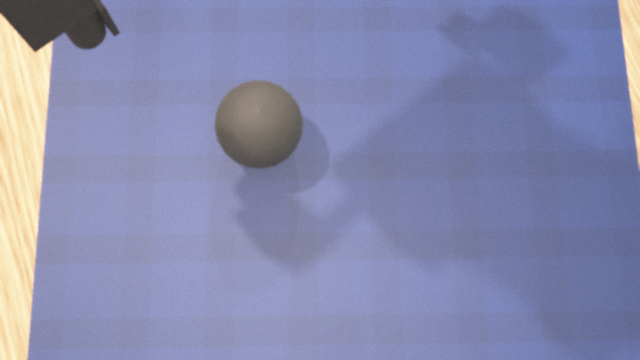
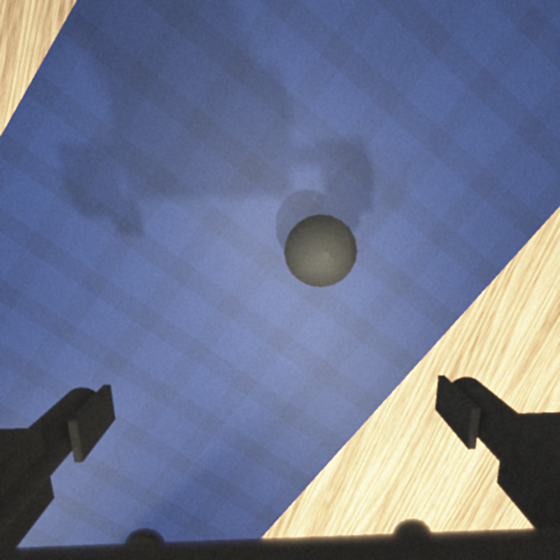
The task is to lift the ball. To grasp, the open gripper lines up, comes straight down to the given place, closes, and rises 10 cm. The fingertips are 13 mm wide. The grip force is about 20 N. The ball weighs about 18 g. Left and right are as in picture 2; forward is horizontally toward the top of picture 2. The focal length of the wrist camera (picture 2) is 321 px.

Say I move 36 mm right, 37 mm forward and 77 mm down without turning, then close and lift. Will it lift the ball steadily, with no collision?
Yes.
